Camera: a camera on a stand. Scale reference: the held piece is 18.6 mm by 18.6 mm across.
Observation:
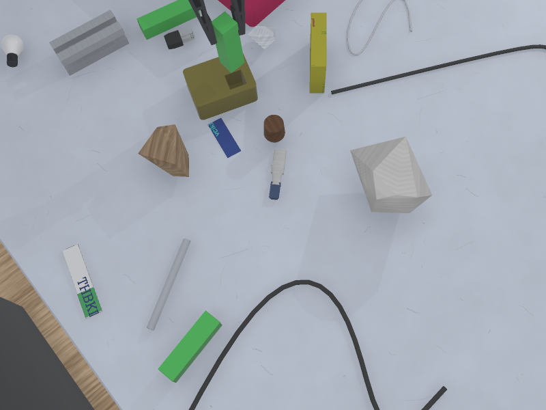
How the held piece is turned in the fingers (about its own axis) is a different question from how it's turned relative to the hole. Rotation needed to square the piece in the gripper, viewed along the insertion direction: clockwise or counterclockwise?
Clockwise
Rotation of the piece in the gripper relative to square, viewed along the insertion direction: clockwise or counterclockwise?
Counterclockwise
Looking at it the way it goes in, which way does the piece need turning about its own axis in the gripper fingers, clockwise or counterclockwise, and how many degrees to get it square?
20.4° clockwise
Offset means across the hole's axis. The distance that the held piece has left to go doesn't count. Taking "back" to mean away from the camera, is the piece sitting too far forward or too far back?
too far back
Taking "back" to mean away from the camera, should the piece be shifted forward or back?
forward
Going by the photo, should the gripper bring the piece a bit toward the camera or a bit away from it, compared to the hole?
A bit toward the camera, 8.2 mm.
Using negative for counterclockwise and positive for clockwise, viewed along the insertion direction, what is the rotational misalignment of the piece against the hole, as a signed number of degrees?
-20.4°
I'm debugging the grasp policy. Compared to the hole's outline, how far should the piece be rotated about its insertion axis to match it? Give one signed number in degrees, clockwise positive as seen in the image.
20.4°
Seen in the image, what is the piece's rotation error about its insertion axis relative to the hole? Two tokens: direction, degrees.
anticlockwise 20.4
